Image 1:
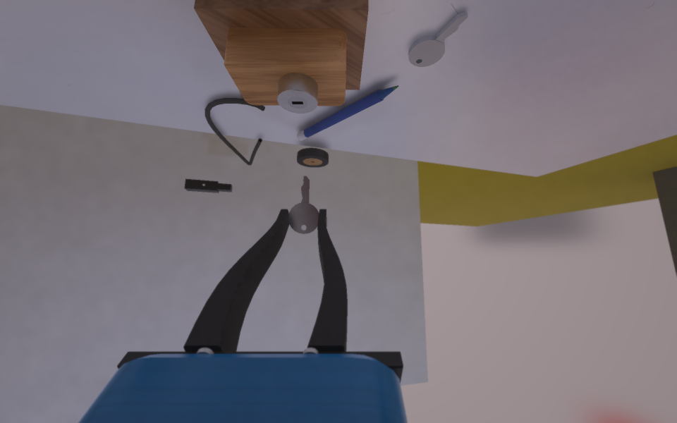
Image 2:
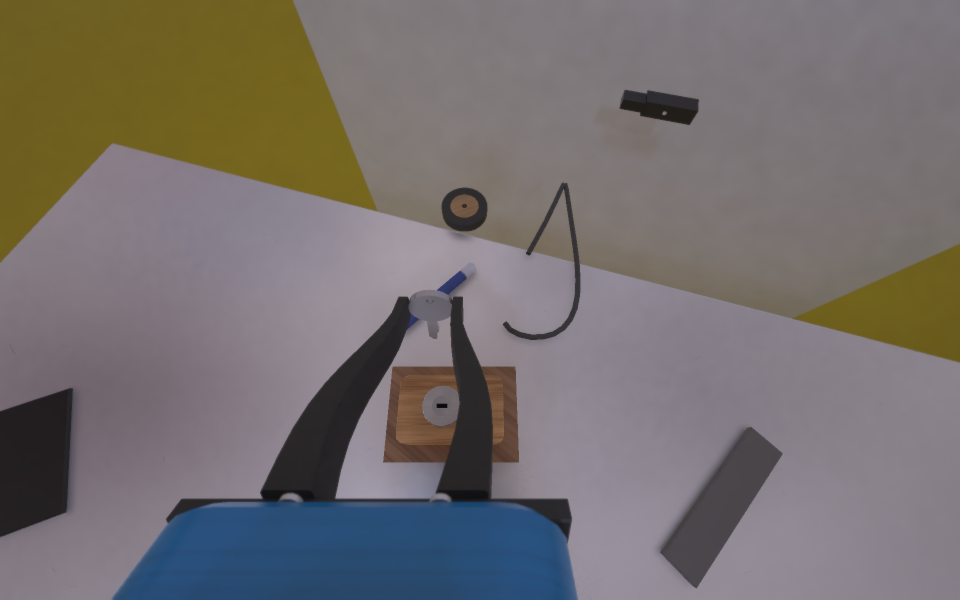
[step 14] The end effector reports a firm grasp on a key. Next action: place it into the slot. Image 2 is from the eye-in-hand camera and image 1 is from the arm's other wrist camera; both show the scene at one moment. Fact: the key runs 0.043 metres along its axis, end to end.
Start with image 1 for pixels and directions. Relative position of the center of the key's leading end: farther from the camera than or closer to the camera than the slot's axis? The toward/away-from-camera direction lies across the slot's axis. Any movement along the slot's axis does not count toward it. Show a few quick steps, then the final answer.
Tip at (305, 176), slot at (297, 102)
Gap along the axis ≈ 37.3 mm
Pushed straight in, it lands at (307, 129)
Its miss has a component of 25.3 px farther from the camera
Scale that way ≈ 0.76 px/mm
Offset = 25.3 / 0.76 = 33.3 mm
So: farther

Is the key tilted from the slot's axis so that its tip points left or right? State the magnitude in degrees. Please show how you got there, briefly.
Tip at (305, 176)
30 mm back along its center line: (304, 216)
If it were straight, that would be at (303, 216)
The difference has a component of 0.9 px right
At about 1.39 px/mm, that's 0.9 / 1.39 = 0.6 mm
Its tail end leans asin(0.6 / 30) = 1° that way, so its tip points left
So: 1° left

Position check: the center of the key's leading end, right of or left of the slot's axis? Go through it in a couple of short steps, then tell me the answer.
Tip at (305, 176), slot at (297, 102)
Gap along the axis ≈ 37.3 mm
Pushed straight in, it lands at (307, 129)
Its miss has a component of 10.8 px right
Scale that way ≈ 1.45 px/mm
Offset = 10.8 / 1.45 = 7.4 mm
So: right

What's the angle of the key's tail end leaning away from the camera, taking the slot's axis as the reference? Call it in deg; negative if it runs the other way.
13
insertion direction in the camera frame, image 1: [0.01, -0.98, 0.20]
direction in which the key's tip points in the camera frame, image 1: [0.03, -1.00, -0.04]
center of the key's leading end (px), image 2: (435, 336)
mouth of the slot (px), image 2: (441, 405)
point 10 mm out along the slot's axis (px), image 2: (440, 403)
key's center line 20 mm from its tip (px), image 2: (432, 317)
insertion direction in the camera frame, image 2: [-0.01, 0.40, 0.92]
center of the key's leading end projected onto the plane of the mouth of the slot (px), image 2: (441, 353)

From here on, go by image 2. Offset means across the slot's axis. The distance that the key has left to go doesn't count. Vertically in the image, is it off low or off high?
High
